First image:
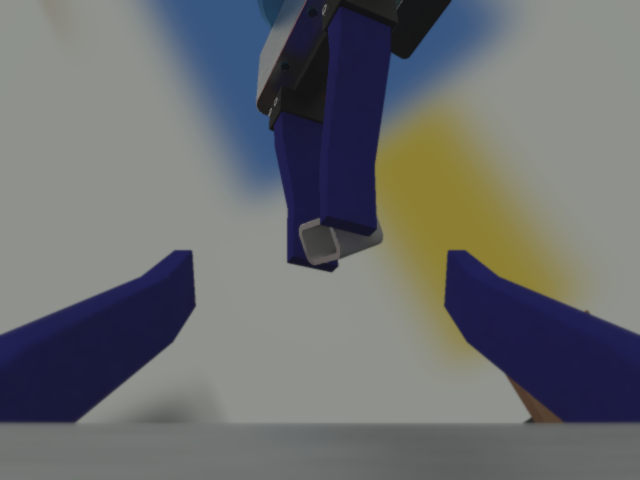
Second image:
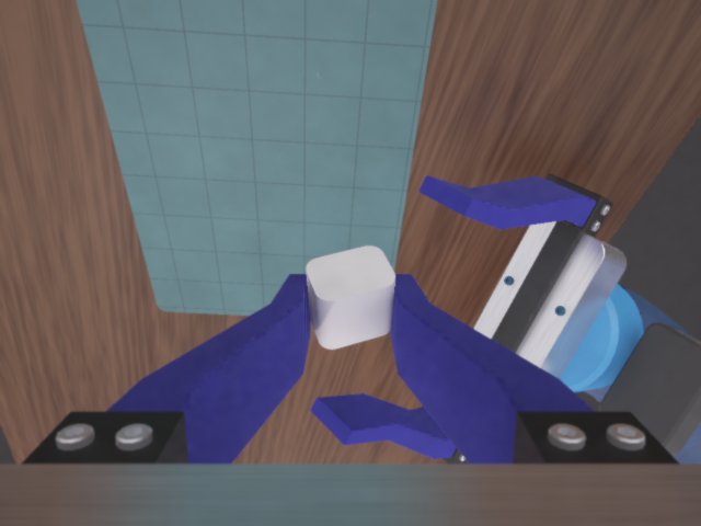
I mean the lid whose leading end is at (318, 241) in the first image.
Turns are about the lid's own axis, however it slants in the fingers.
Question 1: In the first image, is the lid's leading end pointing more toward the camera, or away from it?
Toward

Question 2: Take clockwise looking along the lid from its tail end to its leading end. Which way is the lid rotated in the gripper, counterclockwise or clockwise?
Counterclockwise

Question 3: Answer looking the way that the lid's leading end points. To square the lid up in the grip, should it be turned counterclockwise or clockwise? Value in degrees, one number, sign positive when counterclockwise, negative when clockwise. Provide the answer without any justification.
-19

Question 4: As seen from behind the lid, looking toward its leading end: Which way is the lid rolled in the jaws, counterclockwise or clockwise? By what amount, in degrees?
Counterclockwise, 19 degrees

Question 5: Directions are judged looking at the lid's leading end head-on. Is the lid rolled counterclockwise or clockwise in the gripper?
Clockwise
